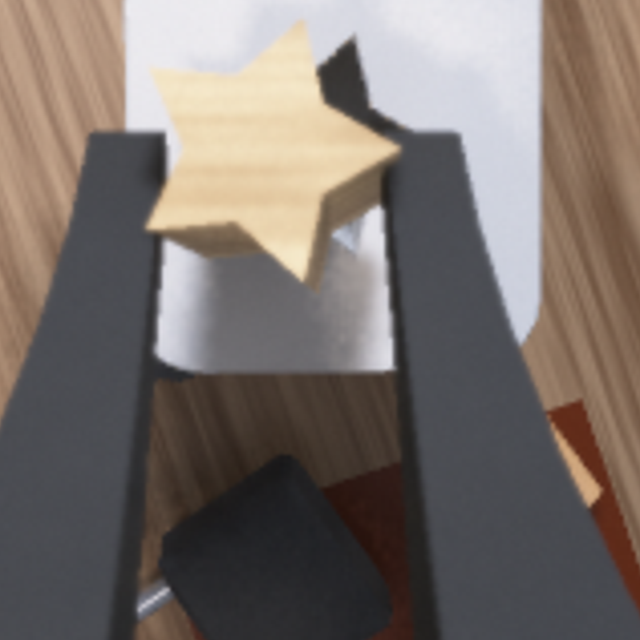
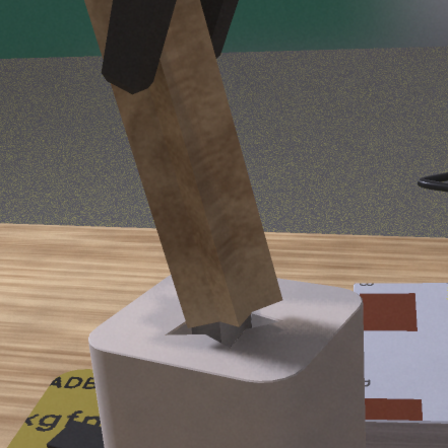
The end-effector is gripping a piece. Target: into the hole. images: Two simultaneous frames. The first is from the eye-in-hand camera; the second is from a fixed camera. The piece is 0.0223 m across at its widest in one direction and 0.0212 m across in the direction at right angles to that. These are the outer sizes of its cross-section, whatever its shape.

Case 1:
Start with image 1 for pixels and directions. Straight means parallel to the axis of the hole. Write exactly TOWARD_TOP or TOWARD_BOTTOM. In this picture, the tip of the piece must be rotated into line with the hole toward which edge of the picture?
TOWARD_TOP
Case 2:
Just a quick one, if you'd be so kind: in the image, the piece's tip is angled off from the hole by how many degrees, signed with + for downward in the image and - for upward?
+12°
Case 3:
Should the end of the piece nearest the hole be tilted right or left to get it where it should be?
left
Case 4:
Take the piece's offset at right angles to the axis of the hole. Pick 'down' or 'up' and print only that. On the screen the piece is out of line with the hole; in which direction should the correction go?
up
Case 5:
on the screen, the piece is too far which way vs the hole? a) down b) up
a
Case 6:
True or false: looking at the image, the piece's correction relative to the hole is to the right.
True
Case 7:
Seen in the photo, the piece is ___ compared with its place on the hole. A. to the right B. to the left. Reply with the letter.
B
